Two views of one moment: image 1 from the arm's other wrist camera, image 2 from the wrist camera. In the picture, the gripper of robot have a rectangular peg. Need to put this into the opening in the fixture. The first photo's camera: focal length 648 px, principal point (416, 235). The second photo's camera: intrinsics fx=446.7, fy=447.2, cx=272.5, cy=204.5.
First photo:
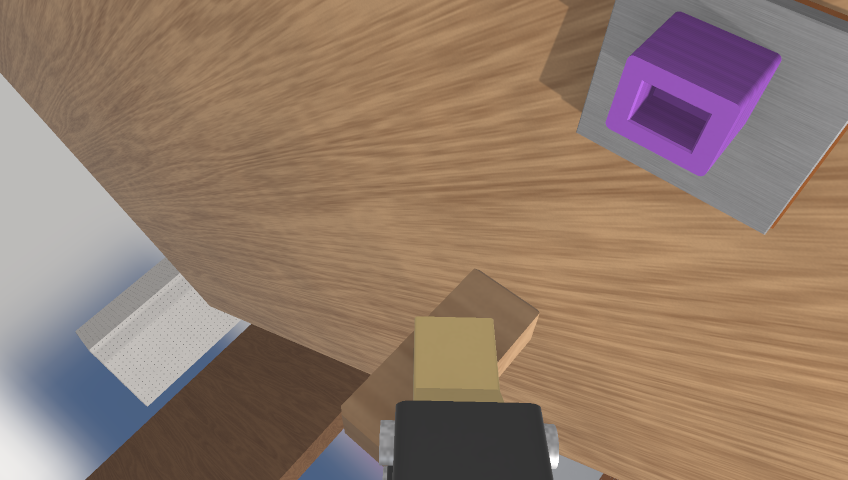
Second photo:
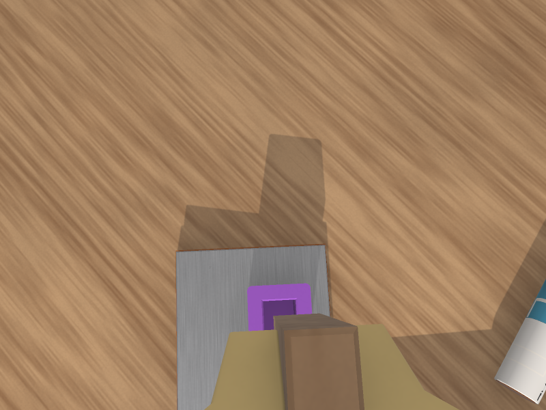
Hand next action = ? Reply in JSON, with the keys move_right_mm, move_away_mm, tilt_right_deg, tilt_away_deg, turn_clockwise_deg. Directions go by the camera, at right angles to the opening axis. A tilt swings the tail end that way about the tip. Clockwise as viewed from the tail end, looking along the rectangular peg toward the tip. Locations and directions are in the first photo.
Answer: {"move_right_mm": -0.5, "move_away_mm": 0.1, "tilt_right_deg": 0, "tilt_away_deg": 0, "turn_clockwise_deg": 0}
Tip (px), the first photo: (505, 301)
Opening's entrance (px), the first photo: (667, 117)
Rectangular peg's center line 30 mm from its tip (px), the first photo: (383, 437)
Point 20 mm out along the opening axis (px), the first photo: (619, 170)
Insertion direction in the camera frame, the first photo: [0.65, -0.60, 0.47]
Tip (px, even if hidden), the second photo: (298, 350)
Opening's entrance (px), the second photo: (280, 324)
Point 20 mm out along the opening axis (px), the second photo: (284, 329)
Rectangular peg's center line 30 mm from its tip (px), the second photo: (322, 384)
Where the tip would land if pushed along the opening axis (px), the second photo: (280, 326)
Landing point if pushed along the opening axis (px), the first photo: (669, 118)
